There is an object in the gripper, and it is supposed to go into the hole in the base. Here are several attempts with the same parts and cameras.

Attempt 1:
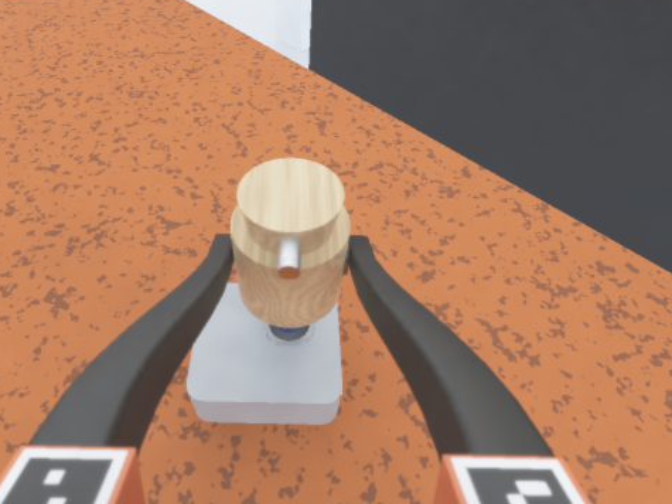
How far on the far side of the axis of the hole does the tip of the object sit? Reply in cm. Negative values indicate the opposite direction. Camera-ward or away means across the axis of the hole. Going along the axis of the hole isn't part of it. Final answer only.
0.00
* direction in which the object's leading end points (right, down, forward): [0.00, 0.66, 0.75]

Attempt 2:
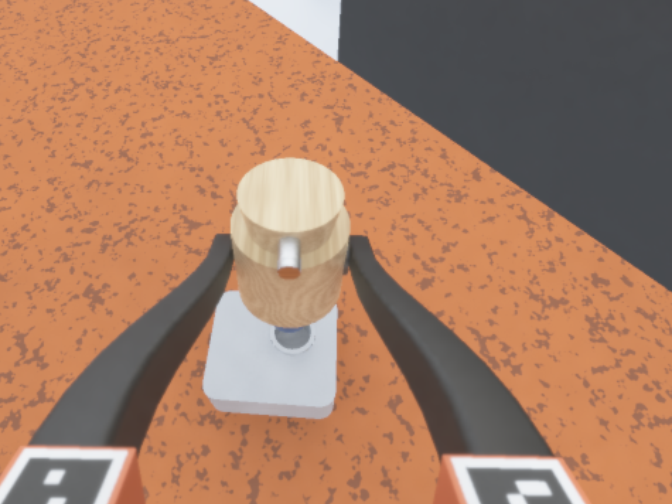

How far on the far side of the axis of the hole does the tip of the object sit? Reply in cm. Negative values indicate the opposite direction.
-0.61
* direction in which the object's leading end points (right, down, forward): [0.00, 0.66, 0.75]

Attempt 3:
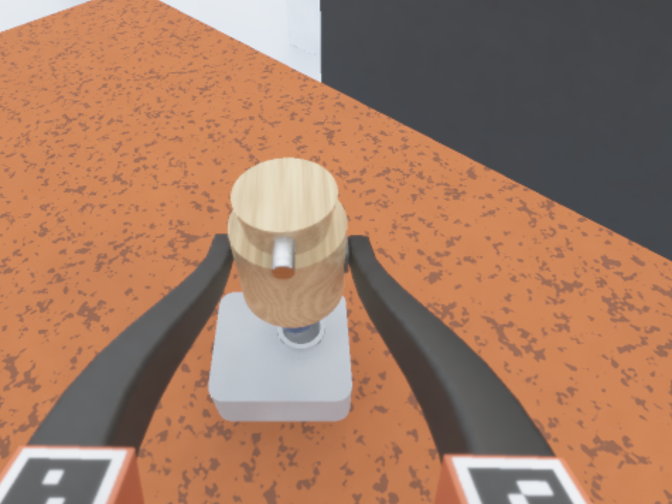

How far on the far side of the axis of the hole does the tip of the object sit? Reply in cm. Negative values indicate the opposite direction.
-0.58
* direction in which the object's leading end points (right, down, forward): [0.07, 0.66, 0.75]

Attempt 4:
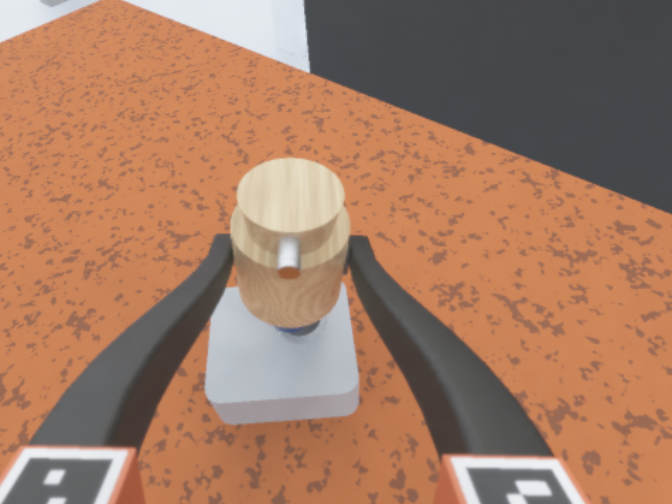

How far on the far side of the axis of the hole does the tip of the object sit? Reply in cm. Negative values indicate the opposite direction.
-0.13
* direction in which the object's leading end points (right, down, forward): [0.00, 0.66, 0.75]
